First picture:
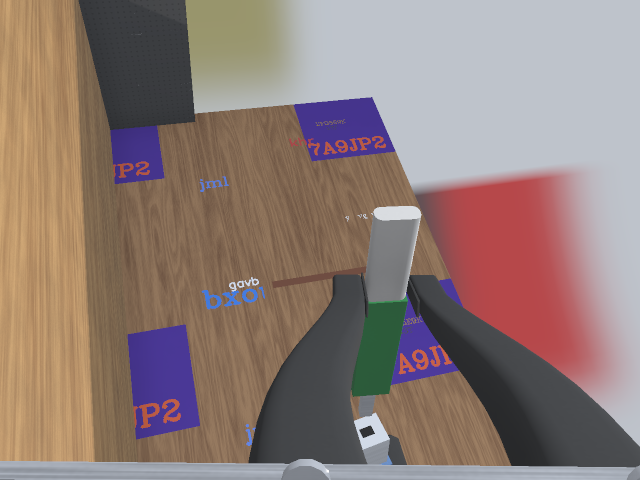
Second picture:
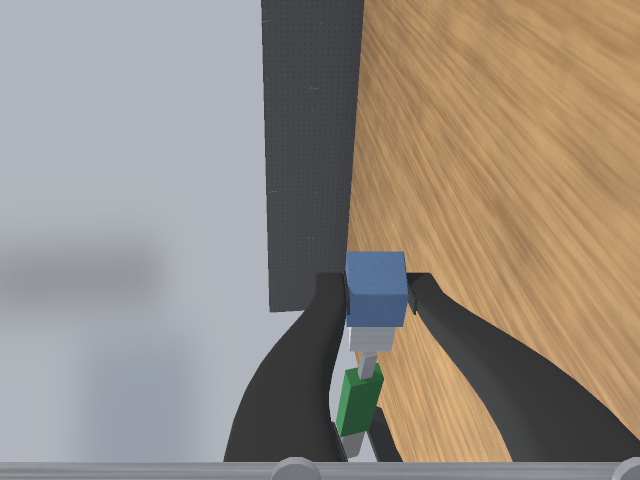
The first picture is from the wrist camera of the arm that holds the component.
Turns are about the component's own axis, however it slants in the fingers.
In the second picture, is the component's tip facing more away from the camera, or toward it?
toward
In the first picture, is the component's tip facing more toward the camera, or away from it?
away
